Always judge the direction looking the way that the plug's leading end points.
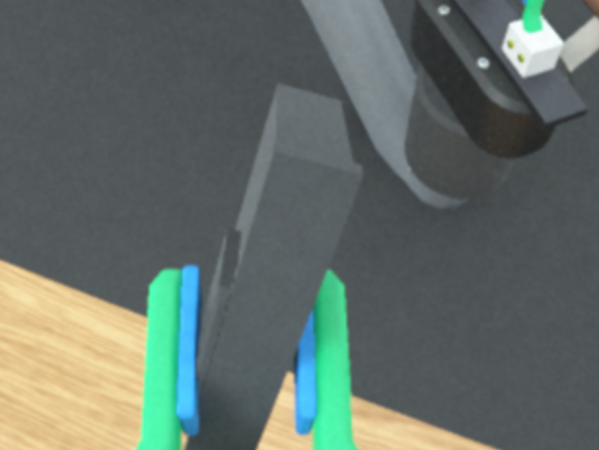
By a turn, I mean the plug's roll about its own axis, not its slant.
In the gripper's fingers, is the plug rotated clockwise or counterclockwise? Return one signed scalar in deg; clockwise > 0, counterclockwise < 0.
14

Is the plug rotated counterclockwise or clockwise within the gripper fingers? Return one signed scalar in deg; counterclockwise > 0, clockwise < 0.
-14
